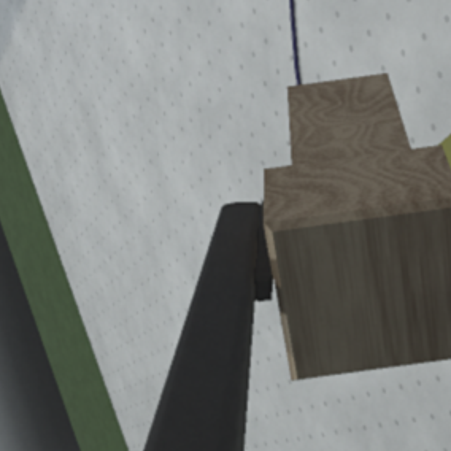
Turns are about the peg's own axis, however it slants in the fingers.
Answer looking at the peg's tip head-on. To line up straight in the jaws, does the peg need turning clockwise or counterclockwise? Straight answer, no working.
counterclockwise

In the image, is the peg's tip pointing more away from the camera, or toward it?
away
